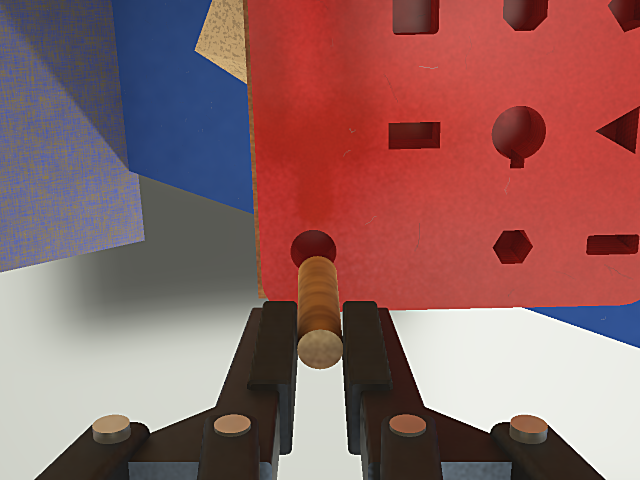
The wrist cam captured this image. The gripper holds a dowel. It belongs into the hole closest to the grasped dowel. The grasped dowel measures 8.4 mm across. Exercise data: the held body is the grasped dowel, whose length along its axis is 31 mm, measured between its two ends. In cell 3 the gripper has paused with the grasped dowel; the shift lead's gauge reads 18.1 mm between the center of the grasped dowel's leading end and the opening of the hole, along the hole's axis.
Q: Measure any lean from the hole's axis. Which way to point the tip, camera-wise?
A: Away from the camera.
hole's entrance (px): [313, 251]

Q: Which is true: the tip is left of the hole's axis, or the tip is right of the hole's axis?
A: right

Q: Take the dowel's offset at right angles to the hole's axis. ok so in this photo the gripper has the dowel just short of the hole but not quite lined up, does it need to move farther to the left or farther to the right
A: farther to the left

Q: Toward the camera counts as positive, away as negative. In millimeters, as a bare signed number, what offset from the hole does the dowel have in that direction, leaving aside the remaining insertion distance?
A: 1.0

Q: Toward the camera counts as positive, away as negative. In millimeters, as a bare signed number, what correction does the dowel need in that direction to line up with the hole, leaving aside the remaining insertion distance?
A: -1.0
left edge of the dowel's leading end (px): [298, 273]
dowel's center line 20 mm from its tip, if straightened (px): [317, 308]
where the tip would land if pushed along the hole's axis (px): [317, 248]
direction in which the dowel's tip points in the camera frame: [-0.02, -0.40, 0.92]
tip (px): [317, 273]
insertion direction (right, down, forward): [0.00, -0.30, 0.95]
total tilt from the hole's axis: 6°
